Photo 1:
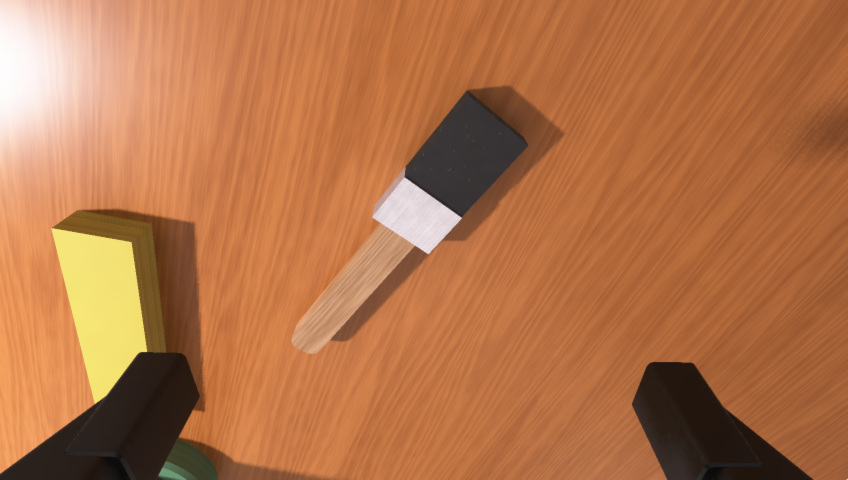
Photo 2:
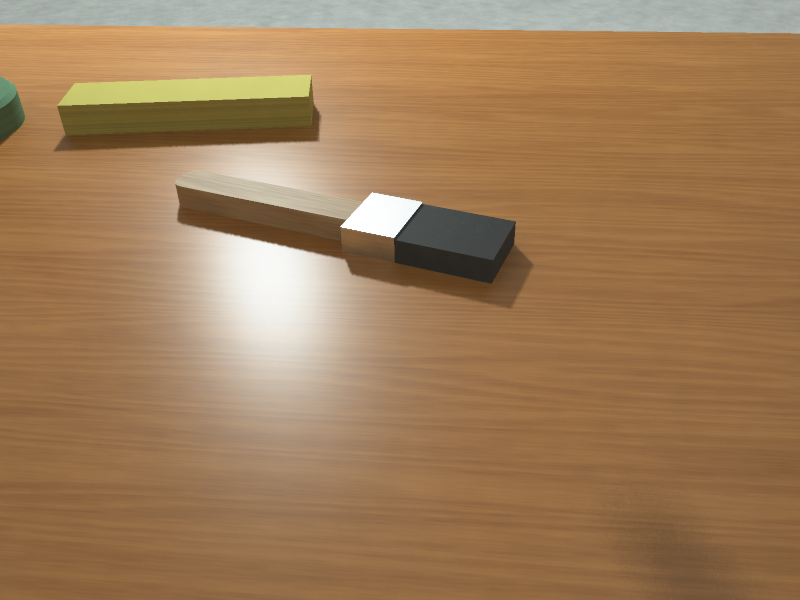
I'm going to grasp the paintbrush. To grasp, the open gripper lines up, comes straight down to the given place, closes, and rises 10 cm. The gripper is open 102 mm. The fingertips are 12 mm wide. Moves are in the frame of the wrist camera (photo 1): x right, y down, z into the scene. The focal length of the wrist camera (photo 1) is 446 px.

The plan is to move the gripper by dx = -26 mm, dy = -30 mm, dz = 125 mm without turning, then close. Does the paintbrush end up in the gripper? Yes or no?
Yes

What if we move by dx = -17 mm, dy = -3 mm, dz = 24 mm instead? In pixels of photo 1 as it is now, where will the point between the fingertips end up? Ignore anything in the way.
[359, 343]

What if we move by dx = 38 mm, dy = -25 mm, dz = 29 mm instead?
[548, 263]
